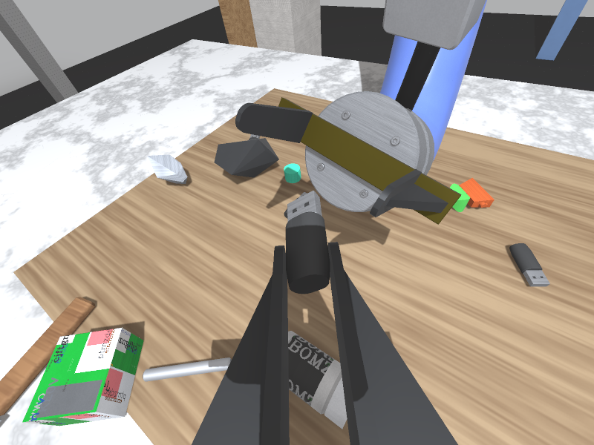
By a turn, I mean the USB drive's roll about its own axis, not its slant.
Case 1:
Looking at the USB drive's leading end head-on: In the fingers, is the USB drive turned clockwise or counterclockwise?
clockwise
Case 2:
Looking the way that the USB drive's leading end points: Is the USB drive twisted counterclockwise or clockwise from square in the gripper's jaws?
counterclockwise
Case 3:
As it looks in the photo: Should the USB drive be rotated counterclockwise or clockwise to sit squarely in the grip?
clockwise
